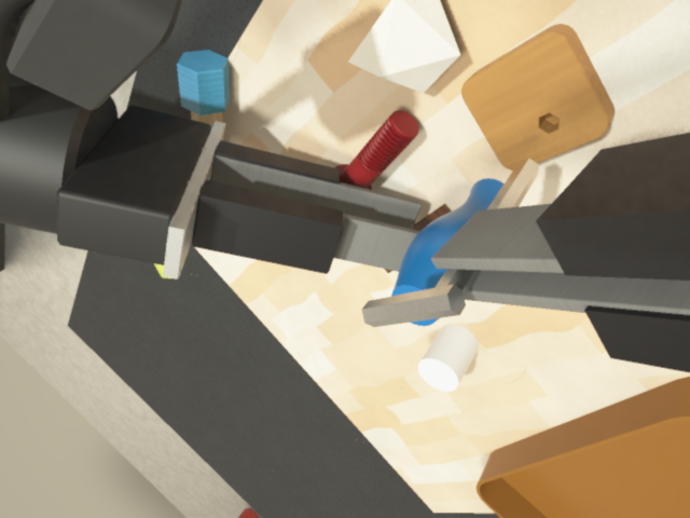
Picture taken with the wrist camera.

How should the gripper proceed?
Turn the grasped hex key 4 deg anticlockwise, as seen from its rear end. Move the grasped hex key 4 mm to the left and 1 mm toward the bottom of the picture. Then guide it straight in.
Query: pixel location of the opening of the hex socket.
[548, 123]
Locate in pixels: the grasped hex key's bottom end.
[528, 167]
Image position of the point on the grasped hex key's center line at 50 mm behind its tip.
[477, 248]
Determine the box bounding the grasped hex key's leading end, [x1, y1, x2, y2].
[519, 159, 537, 175]
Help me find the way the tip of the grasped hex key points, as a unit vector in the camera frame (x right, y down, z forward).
[0.51, -0.56, 0.65]
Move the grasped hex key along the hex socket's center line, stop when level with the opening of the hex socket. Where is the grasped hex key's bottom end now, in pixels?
[559, 122]
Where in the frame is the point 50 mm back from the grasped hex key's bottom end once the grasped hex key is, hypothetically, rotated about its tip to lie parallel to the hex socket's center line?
[474, 246]
